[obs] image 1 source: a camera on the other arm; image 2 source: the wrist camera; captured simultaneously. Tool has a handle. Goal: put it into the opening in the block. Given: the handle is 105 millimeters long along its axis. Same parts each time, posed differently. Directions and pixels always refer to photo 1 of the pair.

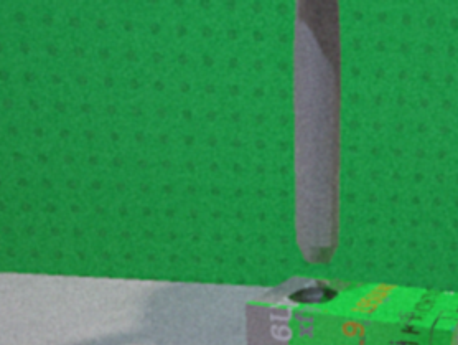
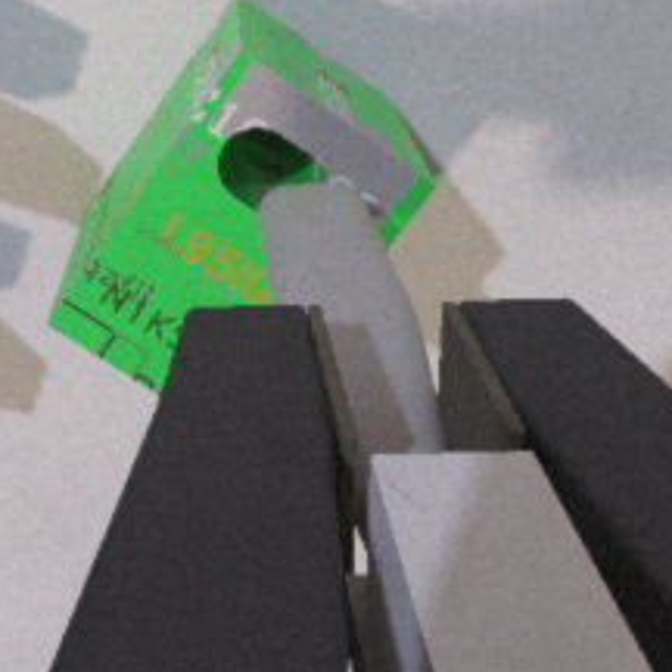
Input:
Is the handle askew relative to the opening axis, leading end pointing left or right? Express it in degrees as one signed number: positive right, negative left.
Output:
1

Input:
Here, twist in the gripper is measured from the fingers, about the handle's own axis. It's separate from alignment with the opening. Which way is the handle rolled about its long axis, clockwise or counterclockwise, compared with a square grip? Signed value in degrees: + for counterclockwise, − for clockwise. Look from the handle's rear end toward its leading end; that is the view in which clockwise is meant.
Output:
0

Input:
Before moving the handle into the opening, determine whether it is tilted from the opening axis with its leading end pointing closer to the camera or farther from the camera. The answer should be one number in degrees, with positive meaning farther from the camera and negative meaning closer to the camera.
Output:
-2

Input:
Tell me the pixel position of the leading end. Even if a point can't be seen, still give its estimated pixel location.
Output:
[317, 260]

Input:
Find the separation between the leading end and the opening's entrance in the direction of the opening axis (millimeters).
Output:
7 mm

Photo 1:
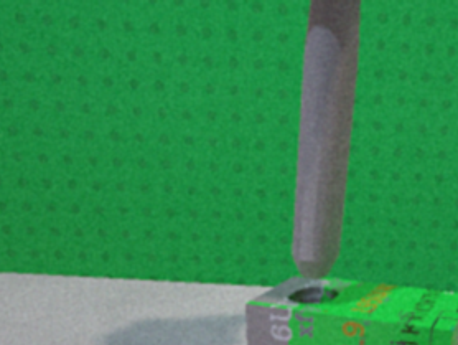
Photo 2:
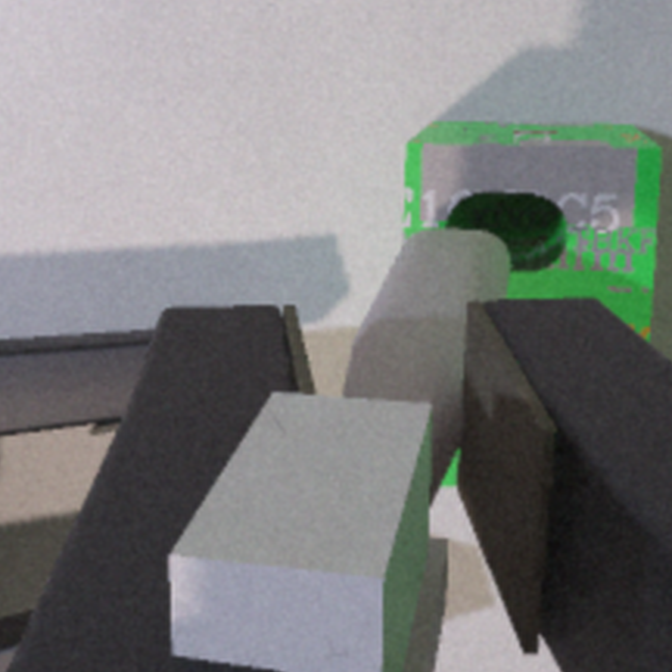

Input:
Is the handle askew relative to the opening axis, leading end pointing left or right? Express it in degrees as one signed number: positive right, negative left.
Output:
-4

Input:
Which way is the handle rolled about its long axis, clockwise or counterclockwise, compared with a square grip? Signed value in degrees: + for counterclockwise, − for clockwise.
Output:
0

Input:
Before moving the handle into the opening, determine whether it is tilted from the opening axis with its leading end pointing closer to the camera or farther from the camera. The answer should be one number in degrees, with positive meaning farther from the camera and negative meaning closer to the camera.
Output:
3

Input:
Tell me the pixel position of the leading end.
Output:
[314, 273]

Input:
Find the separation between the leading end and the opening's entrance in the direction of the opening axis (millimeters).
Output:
6 mm

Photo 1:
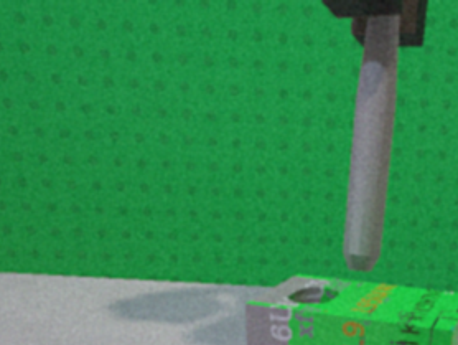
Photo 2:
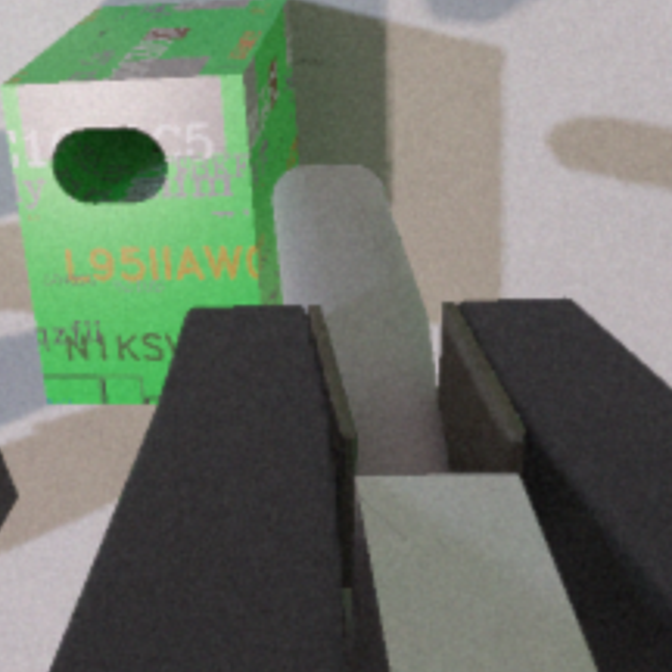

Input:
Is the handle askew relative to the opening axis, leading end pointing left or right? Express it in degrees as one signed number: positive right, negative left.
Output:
-3

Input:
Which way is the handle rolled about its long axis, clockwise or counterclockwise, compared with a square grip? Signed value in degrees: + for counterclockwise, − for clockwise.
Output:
0

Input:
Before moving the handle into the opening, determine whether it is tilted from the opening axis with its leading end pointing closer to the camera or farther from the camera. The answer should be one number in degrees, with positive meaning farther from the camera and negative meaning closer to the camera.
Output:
-8

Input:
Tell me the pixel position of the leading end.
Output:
[360, 270]

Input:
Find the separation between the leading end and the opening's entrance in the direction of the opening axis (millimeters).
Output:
1 mm

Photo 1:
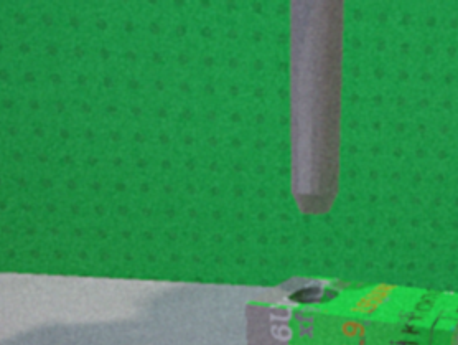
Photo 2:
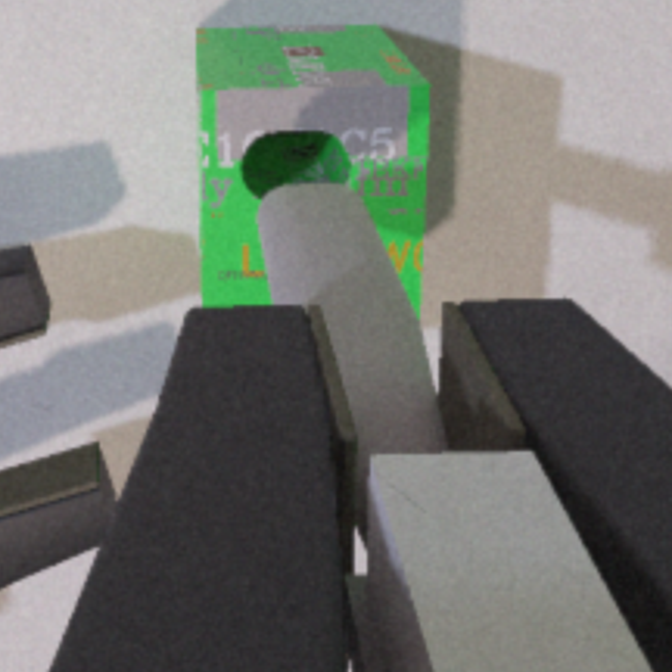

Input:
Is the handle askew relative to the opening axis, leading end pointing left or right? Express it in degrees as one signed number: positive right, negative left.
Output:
0

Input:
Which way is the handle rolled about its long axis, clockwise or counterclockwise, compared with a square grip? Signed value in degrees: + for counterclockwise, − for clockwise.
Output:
0

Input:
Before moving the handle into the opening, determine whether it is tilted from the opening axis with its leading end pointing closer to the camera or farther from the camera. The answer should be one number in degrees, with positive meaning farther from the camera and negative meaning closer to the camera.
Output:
0

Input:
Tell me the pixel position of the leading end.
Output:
[315, 211]

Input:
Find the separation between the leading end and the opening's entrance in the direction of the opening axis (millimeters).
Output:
18 mm
